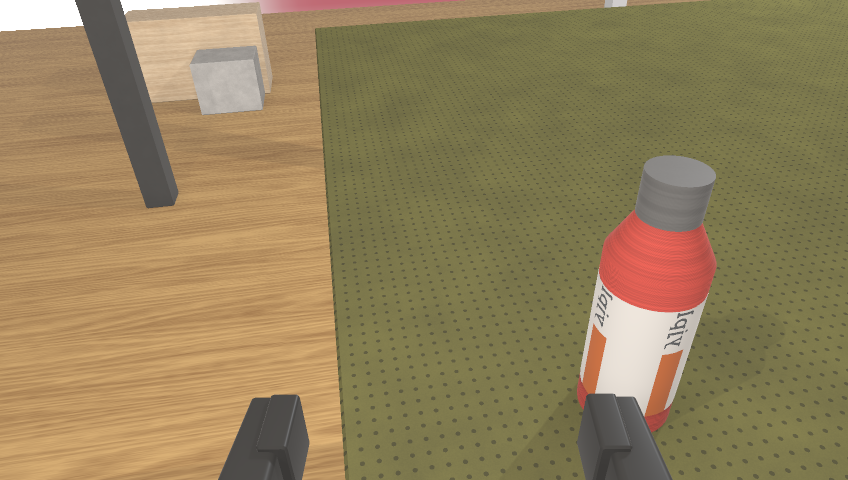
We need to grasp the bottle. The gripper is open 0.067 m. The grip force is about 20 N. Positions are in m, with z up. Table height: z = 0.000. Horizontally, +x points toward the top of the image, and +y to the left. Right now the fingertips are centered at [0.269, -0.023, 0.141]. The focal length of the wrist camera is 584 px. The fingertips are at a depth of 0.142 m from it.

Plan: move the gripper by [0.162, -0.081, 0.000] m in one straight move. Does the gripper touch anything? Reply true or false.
true

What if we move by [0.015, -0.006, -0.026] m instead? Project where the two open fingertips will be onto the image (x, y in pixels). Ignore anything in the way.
[346, 432] and [578, 432]
